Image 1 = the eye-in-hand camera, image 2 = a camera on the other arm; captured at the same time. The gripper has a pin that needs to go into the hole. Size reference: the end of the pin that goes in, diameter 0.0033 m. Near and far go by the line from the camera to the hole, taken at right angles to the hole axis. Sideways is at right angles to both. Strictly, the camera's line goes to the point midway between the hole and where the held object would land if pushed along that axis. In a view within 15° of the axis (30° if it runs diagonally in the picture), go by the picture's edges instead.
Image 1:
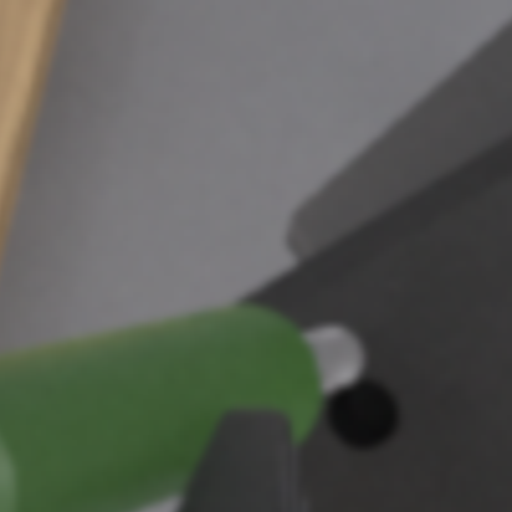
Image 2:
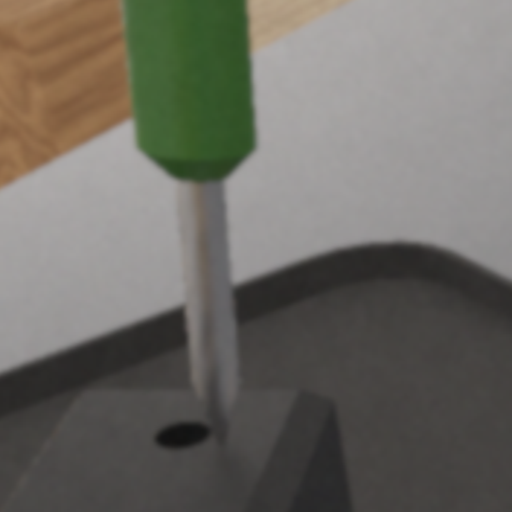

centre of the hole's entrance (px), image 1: [363, 414]
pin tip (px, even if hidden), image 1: [355, 349]
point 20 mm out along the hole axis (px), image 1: [326, 449]
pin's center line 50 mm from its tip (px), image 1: [37, 446]
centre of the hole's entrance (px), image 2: [182, 435]
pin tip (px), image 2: [221, 444]
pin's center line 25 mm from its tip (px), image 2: [193, 100]
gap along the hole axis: 0.2 mm
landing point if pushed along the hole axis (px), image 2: [221, 446]
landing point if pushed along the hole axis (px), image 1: [356, 349]
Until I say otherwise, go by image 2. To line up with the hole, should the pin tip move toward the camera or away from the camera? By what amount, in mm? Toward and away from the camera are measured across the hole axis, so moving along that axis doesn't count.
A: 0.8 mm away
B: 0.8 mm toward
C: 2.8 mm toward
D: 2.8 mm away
D
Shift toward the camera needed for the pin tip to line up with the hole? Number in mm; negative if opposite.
-2.8
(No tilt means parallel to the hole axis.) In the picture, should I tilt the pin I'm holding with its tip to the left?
No
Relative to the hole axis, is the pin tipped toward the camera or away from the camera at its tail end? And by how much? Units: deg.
away, 6.2°
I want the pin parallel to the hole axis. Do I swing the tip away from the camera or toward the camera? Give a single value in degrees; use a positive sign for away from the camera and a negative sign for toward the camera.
6.2
